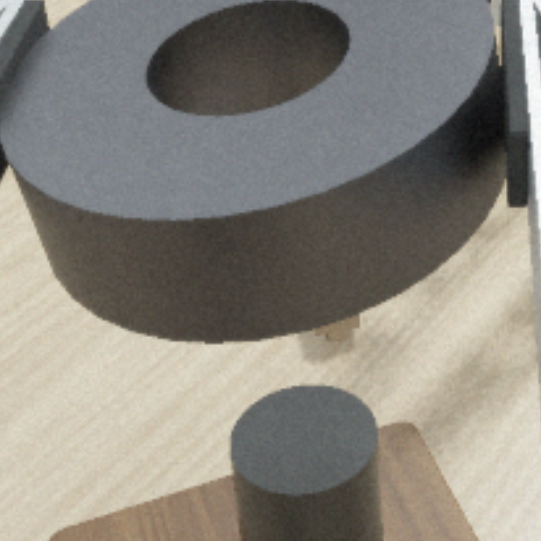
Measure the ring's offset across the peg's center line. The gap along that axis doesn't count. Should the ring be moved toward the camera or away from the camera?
toward the camera
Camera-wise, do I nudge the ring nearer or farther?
nearer
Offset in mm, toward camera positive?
-0.9 mm
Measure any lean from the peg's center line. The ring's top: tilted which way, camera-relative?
Toward the camera.
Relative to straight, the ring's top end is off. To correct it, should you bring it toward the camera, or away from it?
away
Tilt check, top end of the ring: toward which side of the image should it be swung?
Right
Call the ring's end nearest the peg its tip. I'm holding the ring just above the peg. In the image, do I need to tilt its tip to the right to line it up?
No
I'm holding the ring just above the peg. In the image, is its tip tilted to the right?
Yes
